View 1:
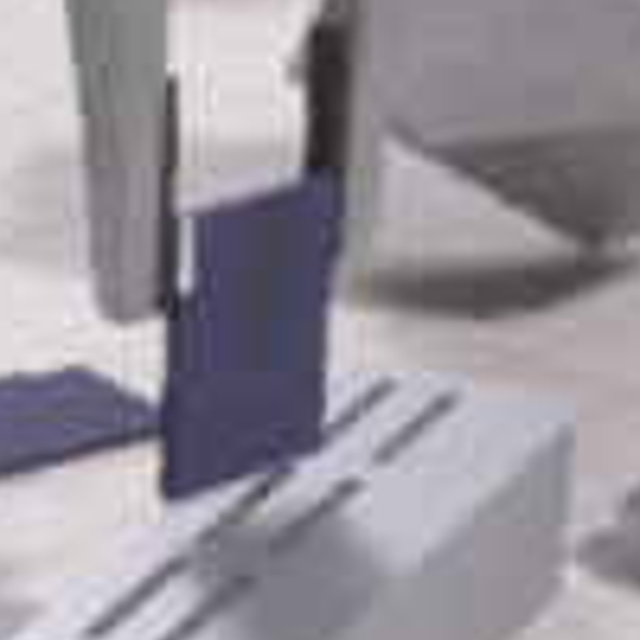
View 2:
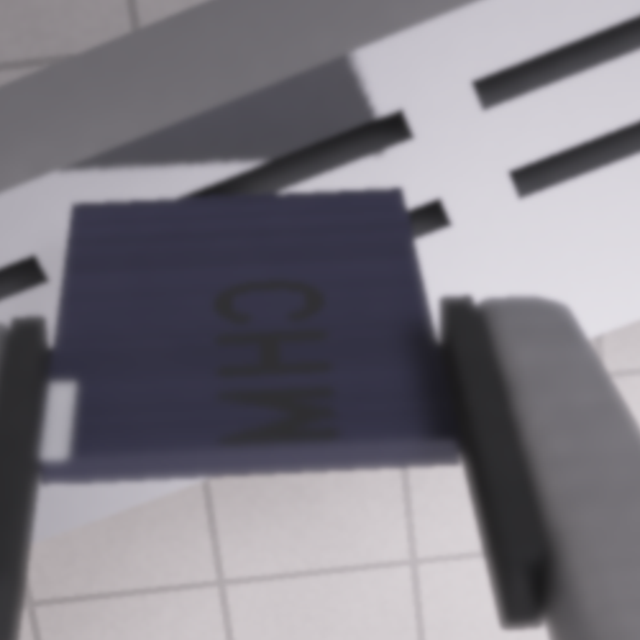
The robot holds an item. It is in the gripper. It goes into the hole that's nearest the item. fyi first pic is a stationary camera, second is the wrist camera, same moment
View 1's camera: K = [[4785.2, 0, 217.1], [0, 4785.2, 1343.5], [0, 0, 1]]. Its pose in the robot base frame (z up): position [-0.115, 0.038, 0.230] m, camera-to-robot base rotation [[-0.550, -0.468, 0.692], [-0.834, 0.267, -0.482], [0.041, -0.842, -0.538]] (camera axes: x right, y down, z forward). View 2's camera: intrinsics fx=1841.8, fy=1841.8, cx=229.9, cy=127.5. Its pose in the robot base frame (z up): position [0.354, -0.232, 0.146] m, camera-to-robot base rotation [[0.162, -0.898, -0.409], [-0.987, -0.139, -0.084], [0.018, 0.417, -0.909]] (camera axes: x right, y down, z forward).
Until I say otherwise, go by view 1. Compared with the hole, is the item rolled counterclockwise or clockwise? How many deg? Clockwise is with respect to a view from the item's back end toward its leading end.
Clockwise, 21°
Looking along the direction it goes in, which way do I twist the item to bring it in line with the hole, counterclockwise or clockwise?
Twist it 21° counterclockwise.
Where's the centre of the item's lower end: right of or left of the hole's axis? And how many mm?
Left, 0.9 mm
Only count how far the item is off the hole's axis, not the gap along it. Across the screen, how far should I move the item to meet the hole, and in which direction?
0.9 mm to the right
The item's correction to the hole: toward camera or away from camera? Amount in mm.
Away from camera, 1.1 mm.
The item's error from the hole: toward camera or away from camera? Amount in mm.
Toward camera, 1.1 mm.
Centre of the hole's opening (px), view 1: (248, 503)
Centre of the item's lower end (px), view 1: (241, 477)
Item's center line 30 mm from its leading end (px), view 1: (253, 214)
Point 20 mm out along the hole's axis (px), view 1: (256, 331)
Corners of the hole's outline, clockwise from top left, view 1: (191, 539), (280, 463), (302, 468), (214, 543)
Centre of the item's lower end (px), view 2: (237, 206)
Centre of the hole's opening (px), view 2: (255, 183)
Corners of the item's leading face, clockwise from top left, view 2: (72, 201), (402, 185), (402, 211), (74, 227)
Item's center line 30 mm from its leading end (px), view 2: (248, 442)
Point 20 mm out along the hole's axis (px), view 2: (264, 321)
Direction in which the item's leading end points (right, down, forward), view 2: [-0.02, -0.42, 0.91]
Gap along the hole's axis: 3.5 mm
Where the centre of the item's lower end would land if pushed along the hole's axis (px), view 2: (236, 185)
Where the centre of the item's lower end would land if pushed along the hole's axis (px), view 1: (239, 506)
